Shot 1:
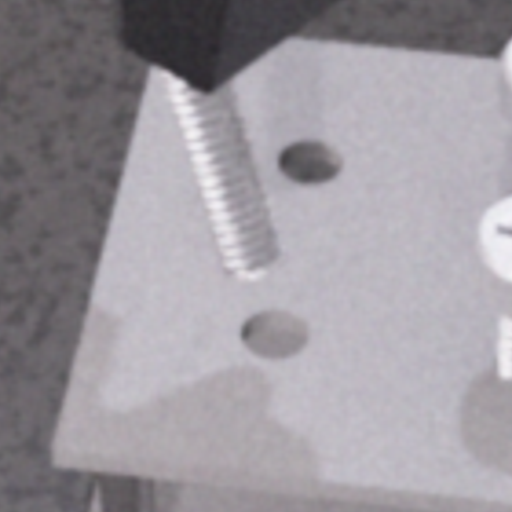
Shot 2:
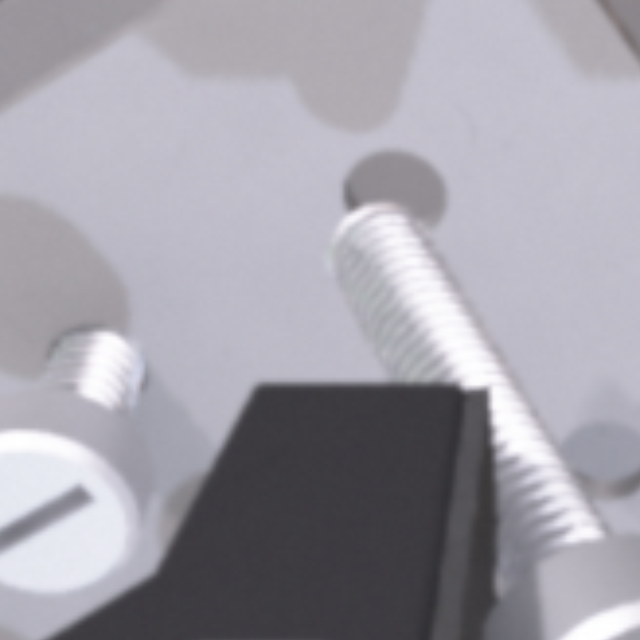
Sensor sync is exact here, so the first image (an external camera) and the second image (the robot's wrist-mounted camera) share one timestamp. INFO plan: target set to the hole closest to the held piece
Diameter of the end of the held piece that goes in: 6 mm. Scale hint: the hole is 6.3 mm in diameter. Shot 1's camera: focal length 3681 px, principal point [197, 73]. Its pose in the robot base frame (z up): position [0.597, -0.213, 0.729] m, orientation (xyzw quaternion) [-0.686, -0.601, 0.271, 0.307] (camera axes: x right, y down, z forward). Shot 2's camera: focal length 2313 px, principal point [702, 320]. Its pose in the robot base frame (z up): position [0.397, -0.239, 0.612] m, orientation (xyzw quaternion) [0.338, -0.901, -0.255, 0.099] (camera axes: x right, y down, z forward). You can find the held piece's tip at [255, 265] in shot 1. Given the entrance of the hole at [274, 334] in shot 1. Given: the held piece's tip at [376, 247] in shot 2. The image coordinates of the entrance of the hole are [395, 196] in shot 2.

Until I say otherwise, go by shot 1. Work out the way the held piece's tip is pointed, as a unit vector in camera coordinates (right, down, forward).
[0.27, 0.87, 0.42]

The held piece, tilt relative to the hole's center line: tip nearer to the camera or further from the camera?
nearer

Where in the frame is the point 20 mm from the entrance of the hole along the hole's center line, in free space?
[277, 173]

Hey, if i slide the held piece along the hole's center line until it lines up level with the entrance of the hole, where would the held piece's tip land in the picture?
[254, 348]

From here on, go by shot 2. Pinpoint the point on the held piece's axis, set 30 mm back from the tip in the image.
[553, 559]

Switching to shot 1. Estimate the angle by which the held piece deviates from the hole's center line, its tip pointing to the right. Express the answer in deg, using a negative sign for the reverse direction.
+16

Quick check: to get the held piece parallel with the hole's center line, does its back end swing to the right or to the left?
right

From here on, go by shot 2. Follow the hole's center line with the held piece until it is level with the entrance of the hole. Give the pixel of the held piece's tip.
[396, 159]

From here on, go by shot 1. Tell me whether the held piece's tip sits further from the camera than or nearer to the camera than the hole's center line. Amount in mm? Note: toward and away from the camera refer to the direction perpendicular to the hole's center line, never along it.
nearer, 1.7 mm

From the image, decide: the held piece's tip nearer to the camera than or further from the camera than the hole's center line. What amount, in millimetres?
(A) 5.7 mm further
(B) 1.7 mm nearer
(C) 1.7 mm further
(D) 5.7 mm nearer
B

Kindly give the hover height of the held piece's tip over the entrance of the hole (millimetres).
10.5 mm
